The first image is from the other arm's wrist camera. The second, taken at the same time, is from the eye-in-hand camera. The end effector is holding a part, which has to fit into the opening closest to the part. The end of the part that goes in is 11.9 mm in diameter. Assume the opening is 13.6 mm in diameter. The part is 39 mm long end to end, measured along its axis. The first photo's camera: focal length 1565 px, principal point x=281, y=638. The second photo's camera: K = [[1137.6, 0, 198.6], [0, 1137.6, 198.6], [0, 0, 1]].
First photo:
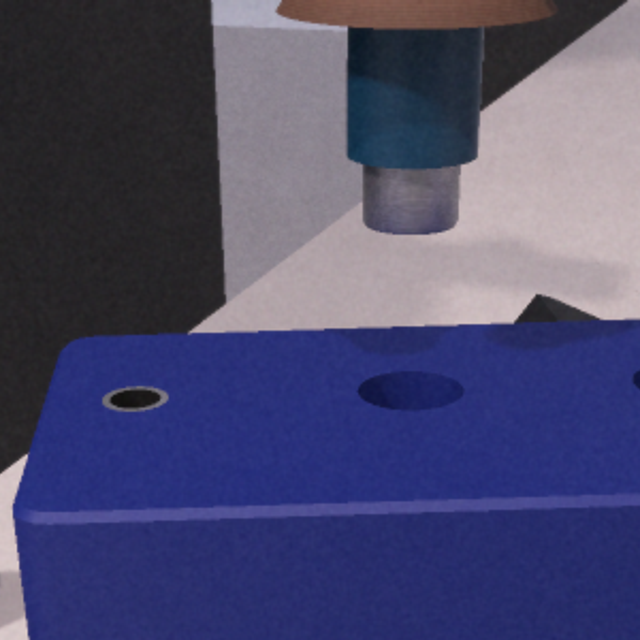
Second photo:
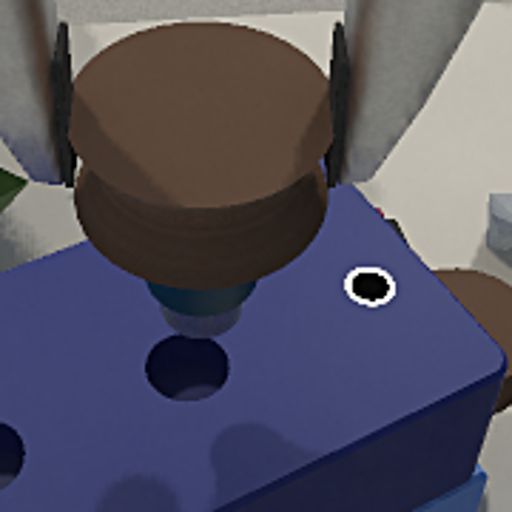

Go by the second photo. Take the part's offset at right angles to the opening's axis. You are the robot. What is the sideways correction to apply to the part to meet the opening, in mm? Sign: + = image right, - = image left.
-2.2 mm
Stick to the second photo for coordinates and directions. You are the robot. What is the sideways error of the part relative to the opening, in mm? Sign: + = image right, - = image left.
+2.2 mm
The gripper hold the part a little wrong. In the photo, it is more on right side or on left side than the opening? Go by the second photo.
Right side
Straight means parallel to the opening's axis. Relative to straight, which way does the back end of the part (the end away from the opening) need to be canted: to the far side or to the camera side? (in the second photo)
Far side
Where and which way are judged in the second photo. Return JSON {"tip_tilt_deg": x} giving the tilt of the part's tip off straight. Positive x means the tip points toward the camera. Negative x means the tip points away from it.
{"tip_tilt_deg": -1.8}
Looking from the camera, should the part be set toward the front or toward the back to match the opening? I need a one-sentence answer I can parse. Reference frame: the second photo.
It should be set toward the back.
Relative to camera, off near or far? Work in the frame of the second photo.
Near
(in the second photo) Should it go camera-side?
No.
